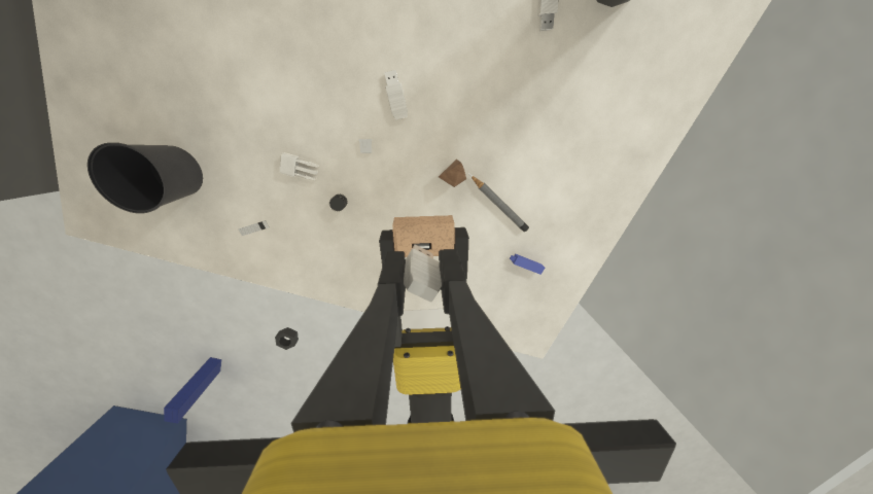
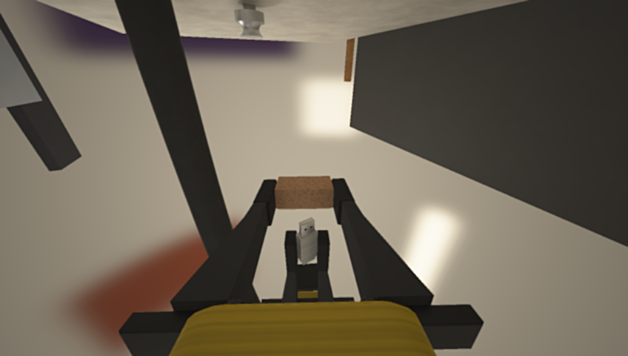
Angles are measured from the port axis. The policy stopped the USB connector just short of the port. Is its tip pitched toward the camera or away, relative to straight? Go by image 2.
Its tip is pitched toward the camera.
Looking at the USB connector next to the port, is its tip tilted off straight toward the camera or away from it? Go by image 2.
Its tip is tilted off toward the camera.
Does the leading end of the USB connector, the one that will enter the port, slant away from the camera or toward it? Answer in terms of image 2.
toward
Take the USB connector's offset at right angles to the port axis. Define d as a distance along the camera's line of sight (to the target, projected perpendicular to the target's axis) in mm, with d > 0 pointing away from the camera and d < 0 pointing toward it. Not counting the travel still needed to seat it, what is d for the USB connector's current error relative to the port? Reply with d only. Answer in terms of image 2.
5.7
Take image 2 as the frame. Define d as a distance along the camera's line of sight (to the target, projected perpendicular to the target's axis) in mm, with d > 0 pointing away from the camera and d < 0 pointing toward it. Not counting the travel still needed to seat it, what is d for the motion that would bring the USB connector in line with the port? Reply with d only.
-5.7
